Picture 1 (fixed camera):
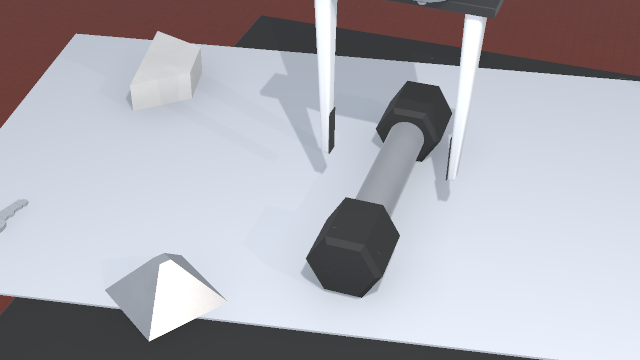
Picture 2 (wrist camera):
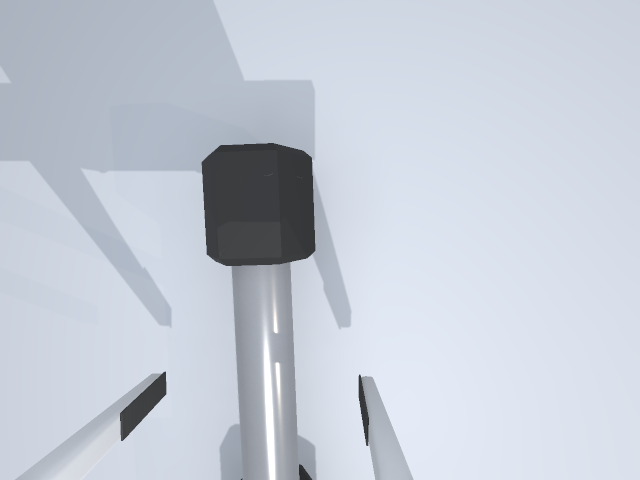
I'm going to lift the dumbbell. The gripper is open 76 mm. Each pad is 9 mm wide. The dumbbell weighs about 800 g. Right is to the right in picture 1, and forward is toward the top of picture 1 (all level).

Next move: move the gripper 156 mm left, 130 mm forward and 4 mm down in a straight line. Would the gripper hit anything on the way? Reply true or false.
true
